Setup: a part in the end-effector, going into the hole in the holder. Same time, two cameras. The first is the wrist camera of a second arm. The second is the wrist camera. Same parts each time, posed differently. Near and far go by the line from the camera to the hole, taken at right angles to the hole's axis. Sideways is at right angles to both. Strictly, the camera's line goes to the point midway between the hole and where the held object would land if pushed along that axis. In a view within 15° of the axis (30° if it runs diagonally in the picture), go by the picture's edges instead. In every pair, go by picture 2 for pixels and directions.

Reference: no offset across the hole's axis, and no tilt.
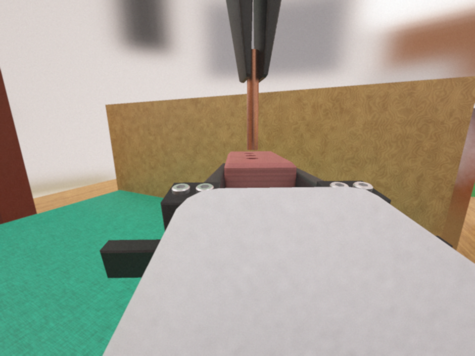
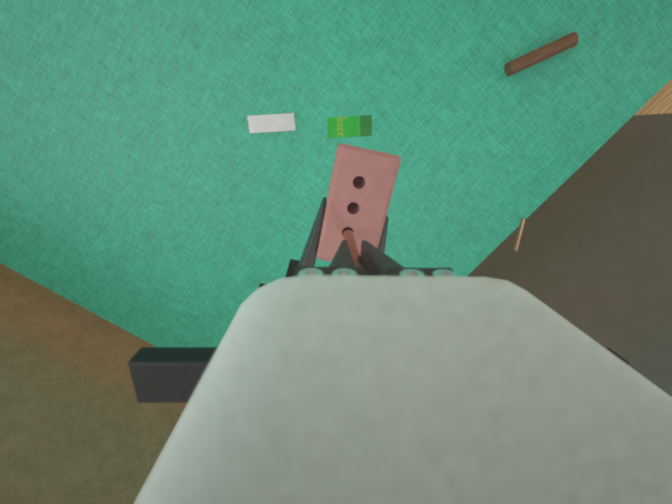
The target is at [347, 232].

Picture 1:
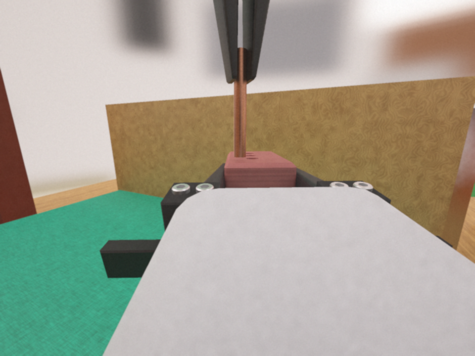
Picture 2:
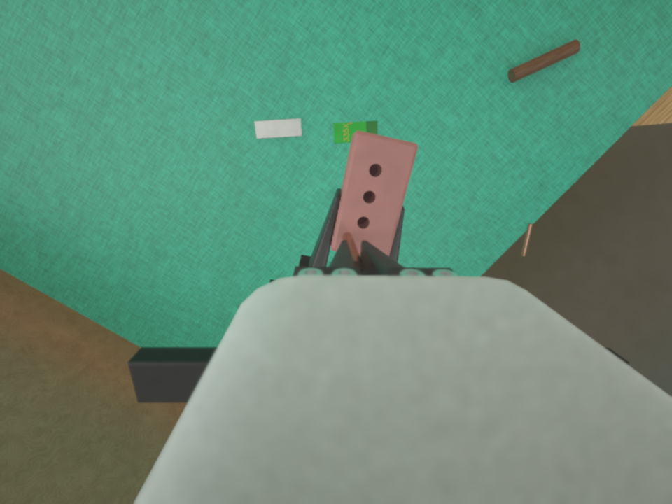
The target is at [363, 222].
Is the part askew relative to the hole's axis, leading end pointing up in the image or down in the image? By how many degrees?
up, 1°
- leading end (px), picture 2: [347, 237]

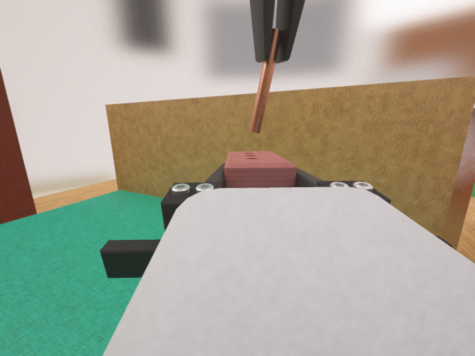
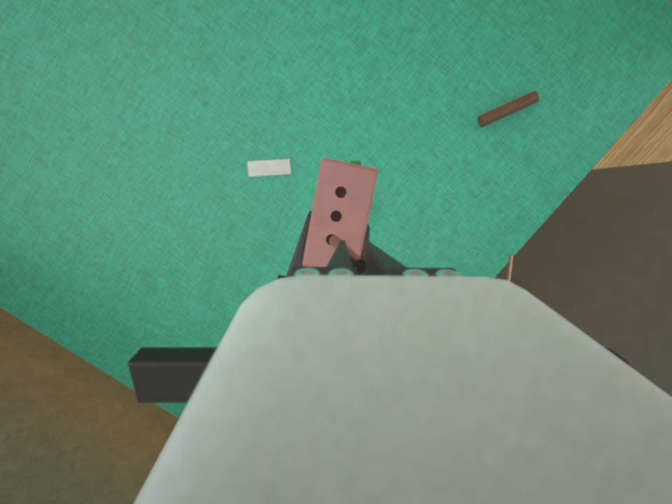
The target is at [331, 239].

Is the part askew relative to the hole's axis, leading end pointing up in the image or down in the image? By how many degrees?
up, 6°
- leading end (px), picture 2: [334, 240]

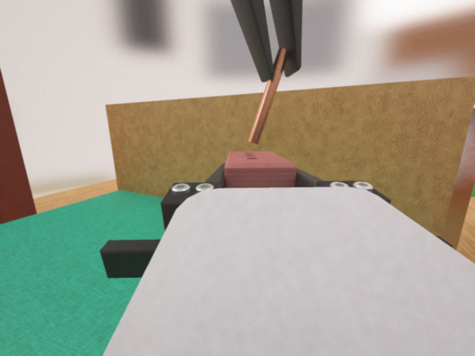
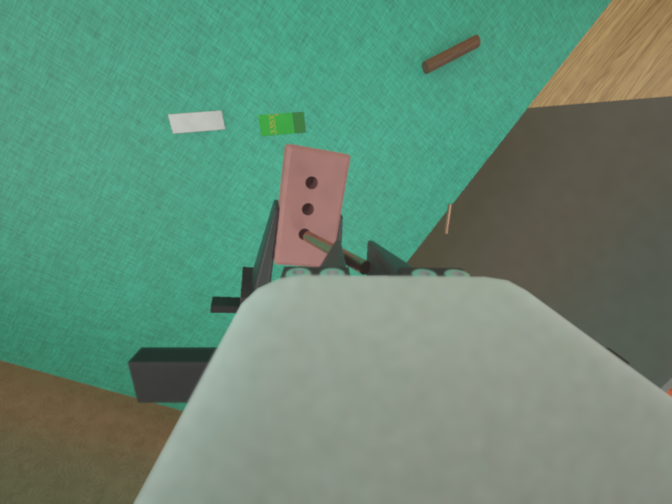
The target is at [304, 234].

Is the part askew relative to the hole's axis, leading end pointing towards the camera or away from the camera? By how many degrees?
towards, 9°
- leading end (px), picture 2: [308, 236]
